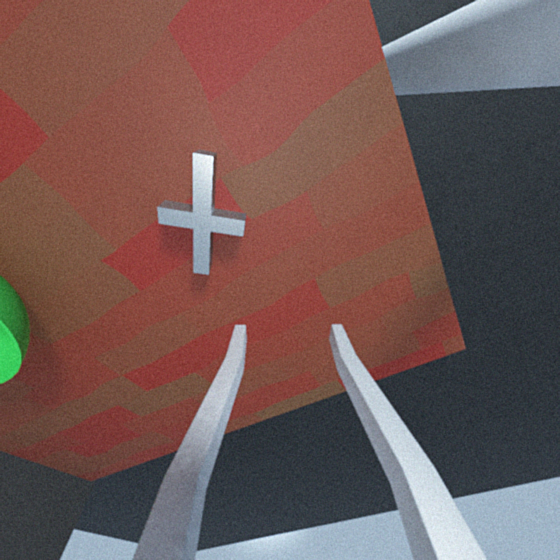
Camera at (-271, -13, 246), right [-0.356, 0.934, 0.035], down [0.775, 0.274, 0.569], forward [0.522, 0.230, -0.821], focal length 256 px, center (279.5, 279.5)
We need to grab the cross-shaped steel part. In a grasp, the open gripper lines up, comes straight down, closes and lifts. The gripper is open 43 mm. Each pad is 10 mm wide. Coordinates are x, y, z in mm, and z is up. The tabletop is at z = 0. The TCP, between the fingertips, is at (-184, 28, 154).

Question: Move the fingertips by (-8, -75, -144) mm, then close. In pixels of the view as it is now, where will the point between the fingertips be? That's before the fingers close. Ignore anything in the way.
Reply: (203, 187)

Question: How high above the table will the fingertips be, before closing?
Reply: 10 mm

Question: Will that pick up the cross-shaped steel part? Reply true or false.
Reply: true

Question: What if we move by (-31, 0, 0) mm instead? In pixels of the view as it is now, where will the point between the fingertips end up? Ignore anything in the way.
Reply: (314, 284)

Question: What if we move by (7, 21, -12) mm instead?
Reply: (316, 332)

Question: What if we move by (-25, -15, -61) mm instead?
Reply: (275, 230)

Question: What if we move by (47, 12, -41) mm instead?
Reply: (275, 338)
